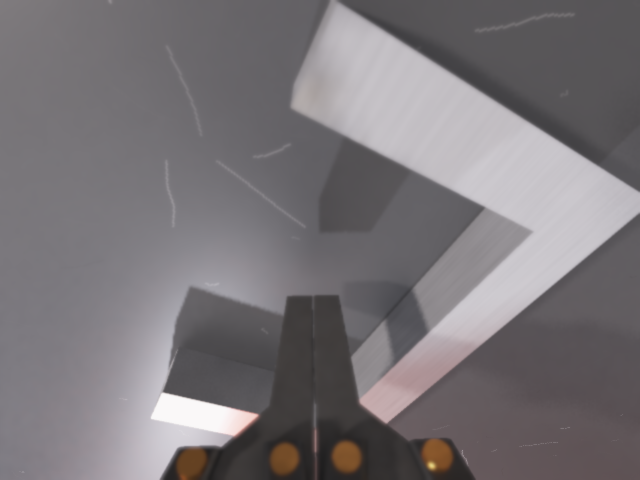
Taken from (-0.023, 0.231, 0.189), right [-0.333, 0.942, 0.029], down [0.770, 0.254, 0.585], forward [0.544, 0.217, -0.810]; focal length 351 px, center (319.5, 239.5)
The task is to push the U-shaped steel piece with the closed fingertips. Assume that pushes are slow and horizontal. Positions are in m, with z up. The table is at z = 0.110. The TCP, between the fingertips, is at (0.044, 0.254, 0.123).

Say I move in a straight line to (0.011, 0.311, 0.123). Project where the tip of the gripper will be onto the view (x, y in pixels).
(561, 272)

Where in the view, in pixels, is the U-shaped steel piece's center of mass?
(373, 322)

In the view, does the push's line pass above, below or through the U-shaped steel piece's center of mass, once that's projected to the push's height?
Above it

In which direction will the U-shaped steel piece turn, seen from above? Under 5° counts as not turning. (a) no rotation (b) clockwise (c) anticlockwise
b

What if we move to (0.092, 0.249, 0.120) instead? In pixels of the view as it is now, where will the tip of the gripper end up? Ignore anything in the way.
(252, 391)

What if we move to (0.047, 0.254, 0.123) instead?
(309, 317)
